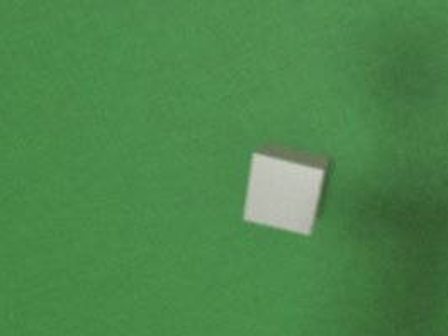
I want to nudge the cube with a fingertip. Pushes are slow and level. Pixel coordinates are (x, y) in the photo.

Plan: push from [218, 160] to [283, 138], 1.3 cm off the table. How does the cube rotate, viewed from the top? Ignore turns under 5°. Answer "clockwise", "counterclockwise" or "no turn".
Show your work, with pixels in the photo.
In the photo, it goes mostly right.
The center of mass is at [288, 187].
The push's line passes above the center of mass.
Pushing right, above the center of mass, turns it clockwise.
Answer: clockwise
